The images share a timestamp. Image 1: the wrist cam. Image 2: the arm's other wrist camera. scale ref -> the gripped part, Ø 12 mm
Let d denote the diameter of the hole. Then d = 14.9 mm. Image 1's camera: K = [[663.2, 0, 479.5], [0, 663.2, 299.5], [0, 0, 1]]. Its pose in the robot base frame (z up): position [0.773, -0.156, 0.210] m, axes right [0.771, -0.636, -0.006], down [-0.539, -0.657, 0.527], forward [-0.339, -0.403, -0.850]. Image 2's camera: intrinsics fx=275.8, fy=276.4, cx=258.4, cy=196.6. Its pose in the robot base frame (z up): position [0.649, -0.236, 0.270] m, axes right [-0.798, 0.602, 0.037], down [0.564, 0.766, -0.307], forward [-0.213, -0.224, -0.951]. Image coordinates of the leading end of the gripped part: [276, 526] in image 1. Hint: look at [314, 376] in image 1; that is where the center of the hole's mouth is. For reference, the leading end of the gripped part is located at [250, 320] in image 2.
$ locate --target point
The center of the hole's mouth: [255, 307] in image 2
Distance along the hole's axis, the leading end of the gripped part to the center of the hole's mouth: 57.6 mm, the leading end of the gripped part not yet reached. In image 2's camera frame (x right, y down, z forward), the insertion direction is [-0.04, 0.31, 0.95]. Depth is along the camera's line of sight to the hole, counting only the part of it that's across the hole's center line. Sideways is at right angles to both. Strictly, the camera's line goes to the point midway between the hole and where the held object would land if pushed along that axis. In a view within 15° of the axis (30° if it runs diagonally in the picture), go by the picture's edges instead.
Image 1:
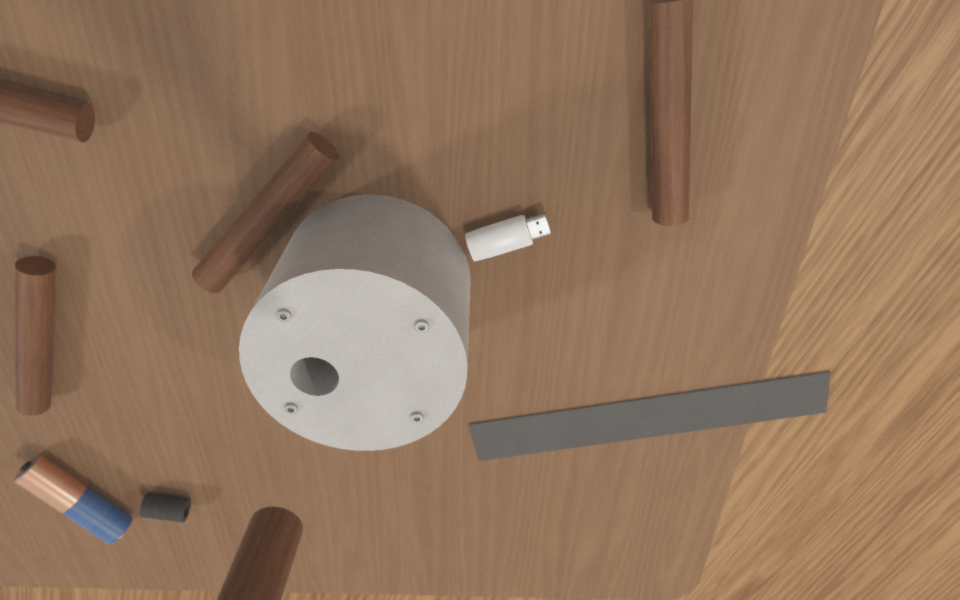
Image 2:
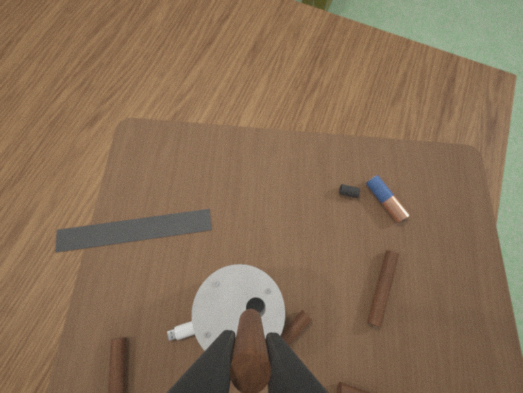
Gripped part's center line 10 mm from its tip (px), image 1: [263, 561]
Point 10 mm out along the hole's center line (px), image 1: [307, 398]
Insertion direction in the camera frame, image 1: [0.01, -0.53, 0.85]
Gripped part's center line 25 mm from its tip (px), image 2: [250, 332]
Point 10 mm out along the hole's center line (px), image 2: [256, 309]
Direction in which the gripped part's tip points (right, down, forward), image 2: [-0.03, 0.22, 0.97]
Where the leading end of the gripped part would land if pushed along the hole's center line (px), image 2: [249, 311]
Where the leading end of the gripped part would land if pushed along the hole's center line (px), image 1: [327, 370]
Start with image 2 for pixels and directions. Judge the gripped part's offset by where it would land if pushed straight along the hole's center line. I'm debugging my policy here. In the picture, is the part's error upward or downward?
Downward
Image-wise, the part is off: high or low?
Low
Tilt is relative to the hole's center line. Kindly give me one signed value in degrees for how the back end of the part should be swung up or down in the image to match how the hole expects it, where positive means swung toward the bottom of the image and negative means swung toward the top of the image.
-5.1°
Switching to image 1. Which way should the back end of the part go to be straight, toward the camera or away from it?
Away from the camera, by 4.8°.
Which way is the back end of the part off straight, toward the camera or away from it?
Toward the camera, by 4.8°.
